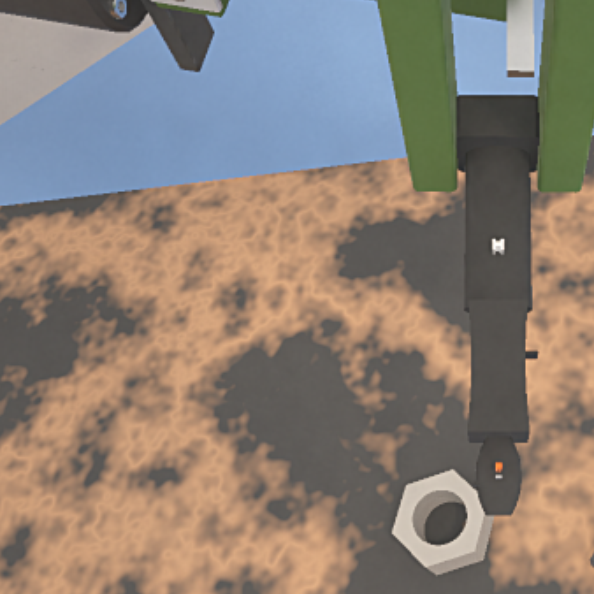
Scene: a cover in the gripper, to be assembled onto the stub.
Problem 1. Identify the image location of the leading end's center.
(497, 113)
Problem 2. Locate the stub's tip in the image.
(520, 73)
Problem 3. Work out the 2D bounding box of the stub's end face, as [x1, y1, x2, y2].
[507, 70, 534, 77]
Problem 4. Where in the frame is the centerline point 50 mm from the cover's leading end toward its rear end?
(498, 365)
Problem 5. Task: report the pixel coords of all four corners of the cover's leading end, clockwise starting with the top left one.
(456, 93), (539, 94), (535, 132), (459, 131)
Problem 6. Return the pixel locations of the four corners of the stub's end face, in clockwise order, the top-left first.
(507, 70), (534, 70), (533, 77), (507, 76)
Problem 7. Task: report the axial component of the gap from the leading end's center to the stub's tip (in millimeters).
9 mm
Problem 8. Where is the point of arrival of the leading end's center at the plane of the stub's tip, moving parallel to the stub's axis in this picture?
(497, 72)
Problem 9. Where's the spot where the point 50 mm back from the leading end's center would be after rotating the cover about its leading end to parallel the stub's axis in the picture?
(497, 363)
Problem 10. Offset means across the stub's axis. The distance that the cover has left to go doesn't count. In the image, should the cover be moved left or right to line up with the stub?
Right
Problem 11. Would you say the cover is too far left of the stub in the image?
Yes
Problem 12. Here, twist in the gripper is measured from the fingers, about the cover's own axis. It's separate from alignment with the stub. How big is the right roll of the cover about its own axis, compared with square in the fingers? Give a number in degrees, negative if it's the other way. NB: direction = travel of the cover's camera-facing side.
0
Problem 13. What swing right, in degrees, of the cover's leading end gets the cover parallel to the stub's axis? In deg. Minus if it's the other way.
0
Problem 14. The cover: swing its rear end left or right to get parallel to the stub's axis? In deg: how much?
0 degrees
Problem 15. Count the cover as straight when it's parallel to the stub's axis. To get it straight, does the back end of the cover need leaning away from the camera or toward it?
Toward the camera
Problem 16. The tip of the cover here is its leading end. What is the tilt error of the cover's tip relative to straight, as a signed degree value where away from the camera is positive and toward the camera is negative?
-2°
